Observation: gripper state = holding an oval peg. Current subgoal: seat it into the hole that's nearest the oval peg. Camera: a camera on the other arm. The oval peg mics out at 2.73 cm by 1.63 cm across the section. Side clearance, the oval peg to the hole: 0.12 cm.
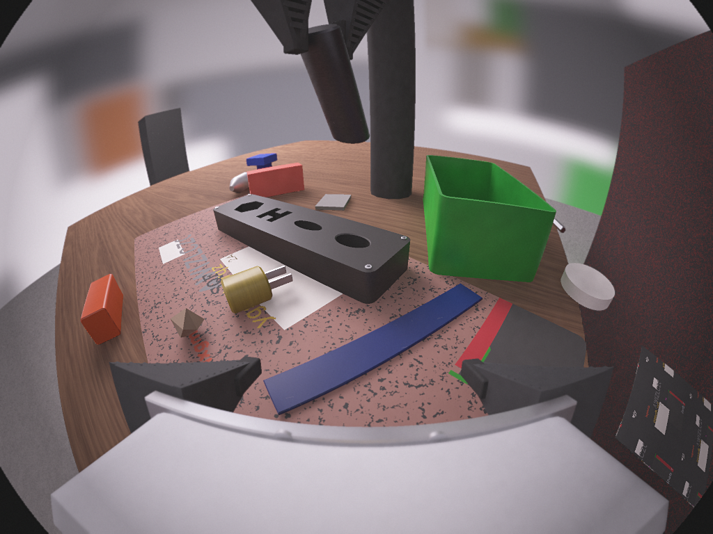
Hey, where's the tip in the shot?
[350, 136]

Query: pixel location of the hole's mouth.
[352, 240]

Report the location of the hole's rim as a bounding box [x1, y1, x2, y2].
[335, 233, 369, 247]

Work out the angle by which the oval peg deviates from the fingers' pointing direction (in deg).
34

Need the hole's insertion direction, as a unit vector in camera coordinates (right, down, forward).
[0.01, 0.85, 0.53]

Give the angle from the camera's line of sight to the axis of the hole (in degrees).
62

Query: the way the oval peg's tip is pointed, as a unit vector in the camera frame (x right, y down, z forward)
[0.21, 0.43, 0.88]

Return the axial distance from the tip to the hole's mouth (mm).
78.5

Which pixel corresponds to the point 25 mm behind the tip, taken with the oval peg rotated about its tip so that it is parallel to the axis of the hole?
[350, 98]

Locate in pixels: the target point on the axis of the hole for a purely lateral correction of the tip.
[349, 135]

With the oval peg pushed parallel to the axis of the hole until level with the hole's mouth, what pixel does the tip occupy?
[353, 244]

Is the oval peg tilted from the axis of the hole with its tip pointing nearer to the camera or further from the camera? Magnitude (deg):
31° further

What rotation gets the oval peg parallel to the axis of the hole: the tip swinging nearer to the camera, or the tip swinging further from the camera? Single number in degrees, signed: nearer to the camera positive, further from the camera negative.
31

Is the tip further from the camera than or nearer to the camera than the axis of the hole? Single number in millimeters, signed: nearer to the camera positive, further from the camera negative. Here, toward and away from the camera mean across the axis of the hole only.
6.8

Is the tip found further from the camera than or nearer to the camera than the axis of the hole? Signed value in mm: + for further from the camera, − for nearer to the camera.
-6.8

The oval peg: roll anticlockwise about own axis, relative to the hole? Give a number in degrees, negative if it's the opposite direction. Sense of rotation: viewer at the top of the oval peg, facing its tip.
0

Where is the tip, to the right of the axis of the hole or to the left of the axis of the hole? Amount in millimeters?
0.7 mm right

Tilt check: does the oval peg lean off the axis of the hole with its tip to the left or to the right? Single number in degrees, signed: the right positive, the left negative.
13

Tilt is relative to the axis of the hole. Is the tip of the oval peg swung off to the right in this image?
Yes.

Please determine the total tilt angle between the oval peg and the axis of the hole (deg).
34
